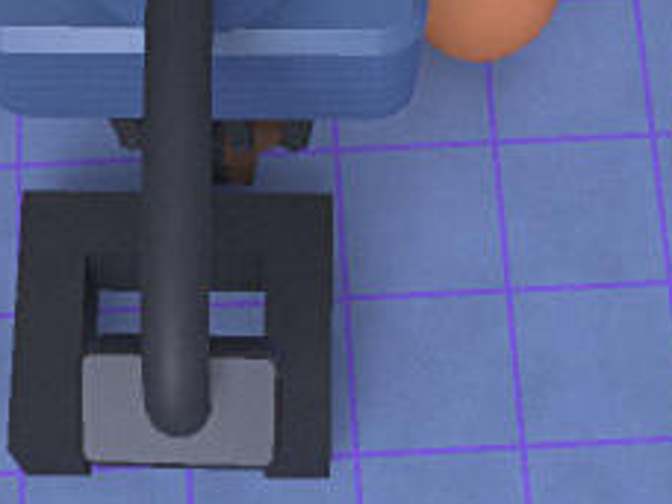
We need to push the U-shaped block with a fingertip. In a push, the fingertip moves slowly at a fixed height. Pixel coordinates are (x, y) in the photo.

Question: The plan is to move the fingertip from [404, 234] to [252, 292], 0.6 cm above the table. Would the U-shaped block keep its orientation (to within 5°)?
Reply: Yes
